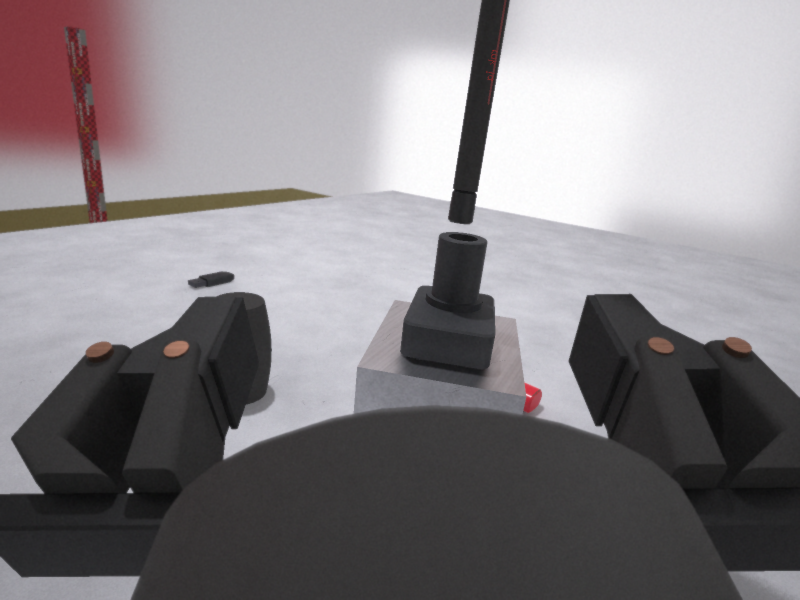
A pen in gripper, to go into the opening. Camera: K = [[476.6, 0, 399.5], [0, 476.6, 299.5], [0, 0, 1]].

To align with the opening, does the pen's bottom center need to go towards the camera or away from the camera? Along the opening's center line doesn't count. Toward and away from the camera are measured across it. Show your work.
Bottom at (459, 222), opening at (463, 237)
Gap along the axis ≈ 2.1 mm
Pushed straight in, it lands at (459, 228)
Its miss has a component of 8.8 px away from the camera
Scale that way ≈ 0.52 px/mm
Offset = 8.8 / 0.52 = 16.9 mm
So: towards
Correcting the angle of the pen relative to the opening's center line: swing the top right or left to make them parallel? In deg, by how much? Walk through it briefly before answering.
Bottom at (459, 222)
50 mm back along its center line: (480, 92)
If it were straight, that would be at (478, 90)
The difference has a component of 2.1 px right
At about 2.66 px/mm, that's 2.1 / 2.66 = 0.8 mm
Its top leans asin(0.8 / 50) = 1° that way, so its bottom points left
So: 1° left
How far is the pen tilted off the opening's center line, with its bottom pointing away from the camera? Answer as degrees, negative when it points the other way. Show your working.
If it were straight, the pen would be seen about 79° from end-on
It's seen about 85° from end-on
Its top leans 85 - 79 = 6° away from the camera, so its bottom points towards the camera
So: -6
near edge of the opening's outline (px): (462, 240)
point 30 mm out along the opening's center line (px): (475, 155)
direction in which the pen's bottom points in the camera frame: [-0.13, 0.96, 0.25]
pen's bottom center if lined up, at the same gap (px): (464, 231)
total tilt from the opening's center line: 6°
